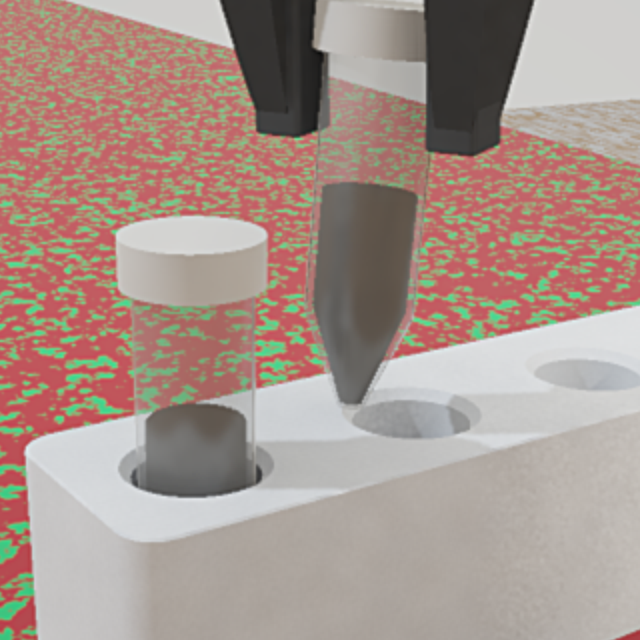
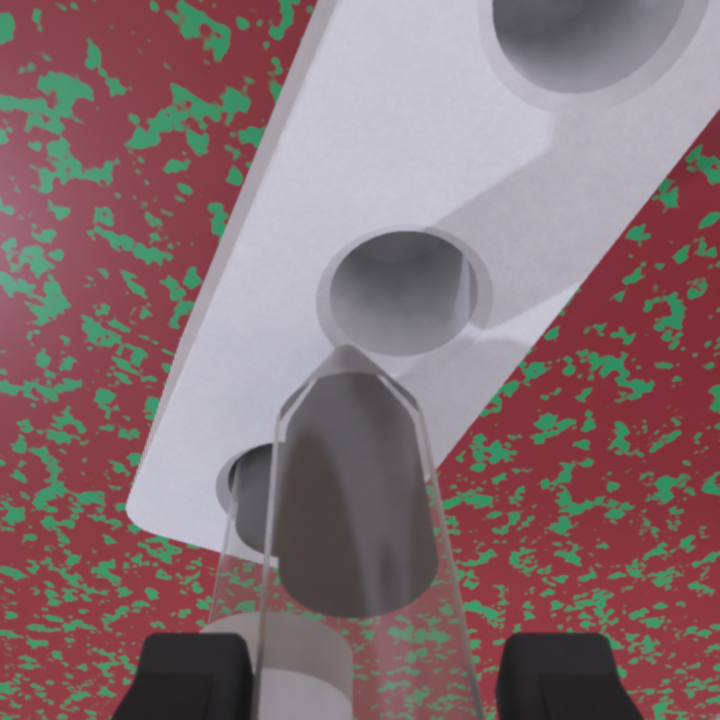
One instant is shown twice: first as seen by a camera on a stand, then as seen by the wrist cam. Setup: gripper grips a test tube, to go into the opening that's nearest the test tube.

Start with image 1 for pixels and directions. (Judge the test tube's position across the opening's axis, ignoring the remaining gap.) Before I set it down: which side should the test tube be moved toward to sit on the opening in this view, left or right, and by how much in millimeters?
Right, 12 millimeters

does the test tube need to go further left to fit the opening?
no

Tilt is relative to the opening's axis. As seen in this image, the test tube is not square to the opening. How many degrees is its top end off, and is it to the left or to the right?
4 degrees, to the right

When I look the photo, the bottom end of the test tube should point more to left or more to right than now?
right

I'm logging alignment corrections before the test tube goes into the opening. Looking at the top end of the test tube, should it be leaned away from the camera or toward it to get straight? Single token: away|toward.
toward

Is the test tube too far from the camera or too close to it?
Too close to the camera, by 3 mm.

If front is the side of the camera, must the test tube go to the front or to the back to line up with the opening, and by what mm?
To the back, 3 mm.

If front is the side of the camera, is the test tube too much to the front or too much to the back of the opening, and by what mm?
Too much to the front, 3 mm.
